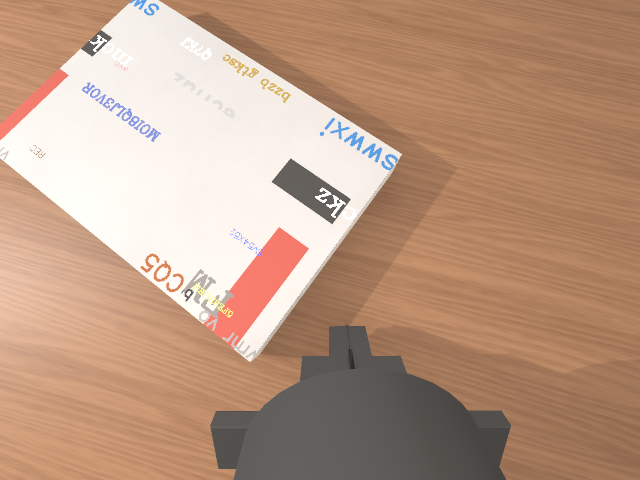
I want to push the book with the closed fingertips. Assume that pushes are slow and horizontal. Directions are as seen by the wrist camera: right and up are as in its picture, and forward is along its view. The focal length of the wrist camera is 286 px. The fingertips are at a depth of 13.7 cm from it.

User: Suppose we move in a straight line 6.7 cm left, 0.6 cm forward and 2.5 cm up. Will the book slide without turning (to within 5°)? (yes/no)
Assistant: no
